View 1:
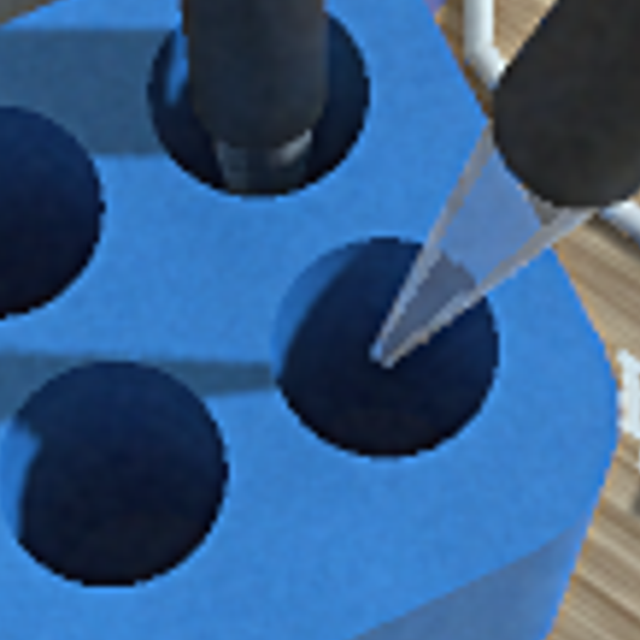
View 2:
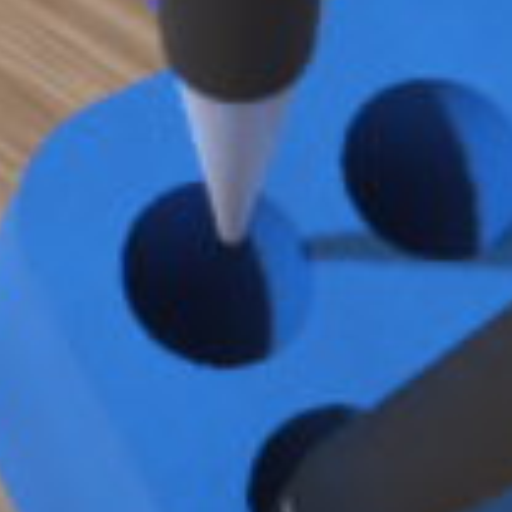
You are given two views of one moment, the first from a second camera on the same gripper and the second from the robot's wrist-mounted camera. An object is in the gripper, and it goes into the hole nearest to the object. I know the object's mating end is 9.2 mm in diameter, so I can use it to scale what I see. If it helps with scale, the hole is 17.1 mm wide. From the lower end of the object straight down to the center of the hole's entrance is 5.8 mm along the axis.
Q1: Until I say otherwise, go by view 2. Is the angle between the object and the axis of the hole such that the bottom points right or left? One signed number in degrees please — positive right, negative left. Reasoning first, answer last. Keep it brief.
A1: Bottom at (231,232)
50 mm back along its center line: (237,30)
If it were straight, that would be at (394,34)
The difference has a component of 152.2 px left
At about 14.86 px/mm, that's 152.2 / 14.86 = 10.2 mm
Its tail end leans asin(10.2 / 50) = 12° that way, so its bottom points right
=> 12
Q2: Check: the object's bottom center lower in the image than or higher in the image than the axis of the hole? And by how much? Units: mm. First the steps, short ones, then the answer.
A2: Bottom at (231,232), hole at (217,273)
Gap along the axis ≈ 5.8 mm
Pushed straight in, it lands at (217,250)
Its miss has a component of 23.3 px up in the image
Scale that way ≈ 11.06 px/mm
Offset = 23.3 / 11.06 = 2.1 mm
=> higher, 2.1 mm
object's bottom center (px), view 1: (384,352)
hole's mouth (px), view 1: (385,347)
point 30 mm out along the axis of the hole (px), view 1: (393,216)
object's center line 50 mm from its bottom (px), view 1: (579,122)
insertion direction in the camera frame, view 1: [0.00, 0.32, 0.95]
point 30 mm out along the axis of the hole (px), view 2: (301,174)
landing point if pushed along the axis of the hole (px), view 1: (383,374)
